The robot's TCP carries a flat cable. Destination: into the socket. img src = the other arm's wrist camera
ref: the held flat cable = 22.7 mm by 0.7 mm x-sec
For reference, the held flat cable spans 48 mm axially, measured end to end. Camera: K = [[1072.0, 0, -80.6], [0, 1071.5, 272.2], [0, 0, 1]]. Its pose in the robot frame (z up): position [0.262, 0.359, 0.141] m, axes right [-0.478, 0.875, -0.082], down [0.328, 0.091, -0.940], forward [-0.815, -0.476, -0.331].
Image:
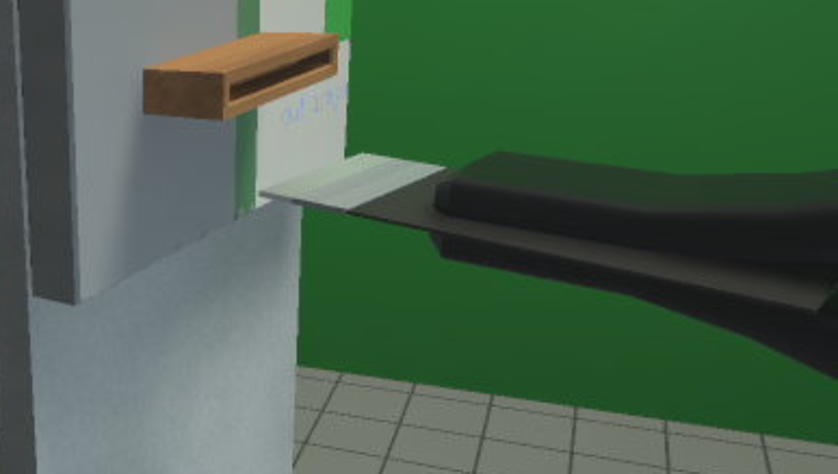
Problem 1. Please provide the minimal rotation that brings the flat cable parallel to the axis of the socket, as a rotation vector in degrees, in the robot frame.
[3, -1, 5]
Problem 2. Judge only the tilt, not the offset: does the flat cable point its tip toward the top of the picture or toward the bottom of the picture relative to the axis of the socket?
up
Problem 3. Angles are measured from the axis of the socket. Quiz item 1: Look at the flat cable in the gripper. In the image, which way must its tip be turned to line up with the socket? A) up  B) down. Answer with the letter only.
B
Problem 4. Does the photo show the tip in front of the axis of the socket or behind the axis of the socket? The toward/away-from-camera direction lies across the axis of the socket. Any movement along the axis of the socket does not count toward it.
behind
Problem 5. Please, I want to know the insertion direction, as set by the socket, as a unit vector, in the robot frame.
[-0.25, -0.97, 0.00]
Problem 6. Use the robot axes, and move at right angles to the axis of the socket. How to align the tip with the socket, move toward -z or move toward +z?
+z
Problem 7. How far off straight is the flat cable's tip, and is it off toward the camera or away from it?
4°, away from the camera
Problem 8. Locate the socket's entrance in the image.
[285, 74]
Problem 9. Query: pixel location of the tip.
[313, 173]
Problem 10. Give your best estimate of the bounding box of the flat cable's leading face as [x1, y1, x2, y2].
[260, 153, 361, 196]
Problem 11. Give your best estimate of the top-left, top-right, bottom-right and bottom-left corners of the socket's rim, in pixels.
[231, 85], [332, 48], [332, 64], [231, 103]
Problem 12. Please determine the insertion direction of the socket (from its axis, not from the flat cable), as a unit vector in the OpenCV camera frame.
[-0.72, -0.17, 0.67]
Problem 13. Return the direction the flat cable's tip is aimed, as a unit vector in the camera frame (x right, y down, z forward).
[-0.67, -0.24, 0.71]
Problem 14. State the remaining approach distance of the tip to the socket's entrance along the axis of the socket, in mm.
1.1 mm
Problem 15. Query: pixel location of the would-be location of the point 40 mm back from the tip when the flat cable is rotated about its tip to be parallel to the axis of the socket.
[748, 222]
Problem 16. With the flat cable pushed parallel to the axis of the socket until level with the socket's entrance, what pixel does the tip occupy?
[303, 172]
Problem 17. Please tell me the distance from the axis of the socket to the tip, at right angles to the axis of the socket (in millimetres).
13.4 mm
